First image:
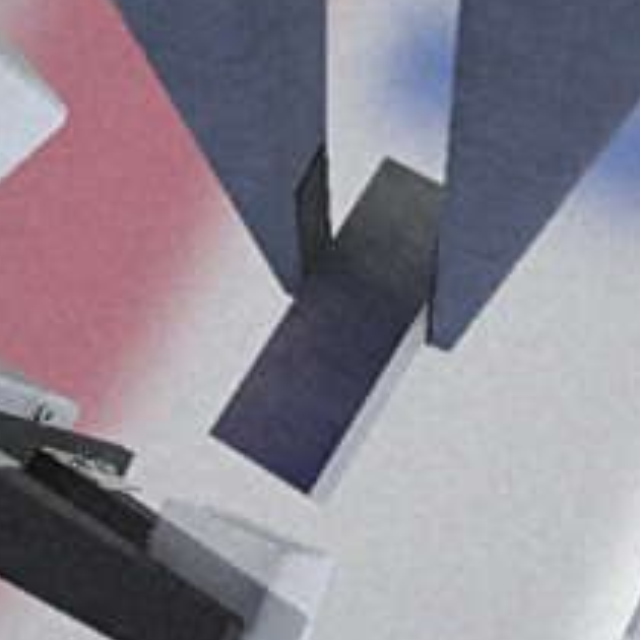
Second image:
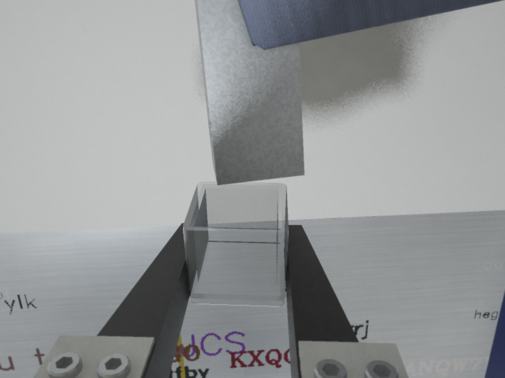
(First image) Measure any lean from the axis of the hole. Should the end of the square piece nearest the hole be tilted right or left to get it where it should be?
right
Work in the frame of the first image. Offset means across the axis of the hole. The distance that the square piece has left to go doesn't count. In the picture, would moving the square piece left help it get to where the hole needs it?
No
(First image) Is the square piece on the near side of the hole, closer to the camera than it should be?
Yes
